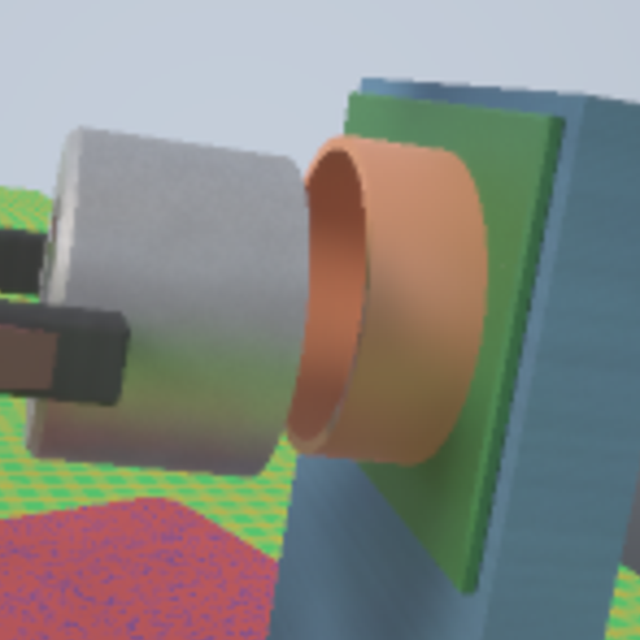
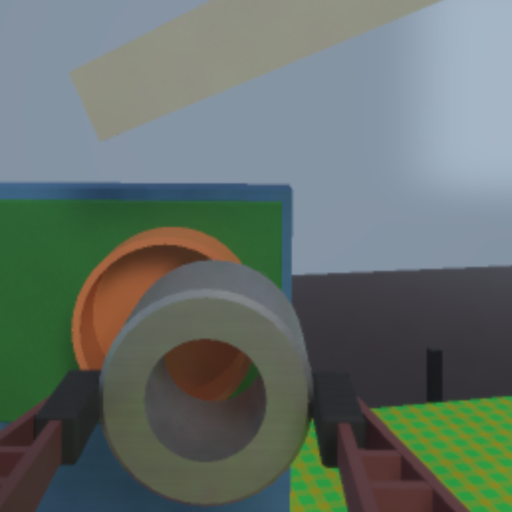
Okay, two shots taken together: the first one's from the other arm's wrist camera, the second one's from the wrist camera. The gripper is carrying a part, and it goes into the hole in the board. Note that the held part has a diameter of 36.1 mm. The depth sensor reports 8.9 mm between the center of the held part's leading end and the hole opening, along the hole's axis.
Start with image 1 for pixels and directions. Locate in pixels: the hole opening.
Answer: (316, 292)
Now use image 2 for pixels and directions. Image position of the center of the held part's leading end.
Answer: (213, 350)
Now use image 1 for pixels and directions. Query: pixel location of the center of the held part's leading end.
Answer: (263, 314)
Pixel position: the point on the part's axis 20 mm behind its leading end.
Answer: (85, 293)
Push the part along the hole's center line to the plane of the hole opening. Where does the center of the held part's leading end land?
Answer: (339, 323)
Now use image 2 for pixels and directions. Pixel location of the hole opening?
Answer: (164, 329)
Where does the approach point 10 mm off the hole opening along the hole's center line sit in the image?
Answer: (158, 345)
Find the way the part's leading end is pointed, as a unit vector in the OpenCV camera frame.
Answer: [0.00, 0.00, 1.00]
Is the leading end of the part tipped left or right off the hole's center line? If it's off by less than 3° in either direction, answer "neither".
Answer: neither
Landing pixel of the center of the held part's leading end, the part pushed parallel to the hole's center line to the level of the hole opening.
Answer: (216, 336)
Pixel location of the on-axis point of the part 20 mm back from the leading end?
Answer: (207, 389)
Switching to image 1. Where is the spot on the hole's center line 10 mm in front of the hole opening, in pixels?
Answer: (237, 283)
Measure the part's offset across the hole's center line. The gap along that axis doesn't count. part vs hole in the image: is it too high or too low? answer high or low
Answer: low
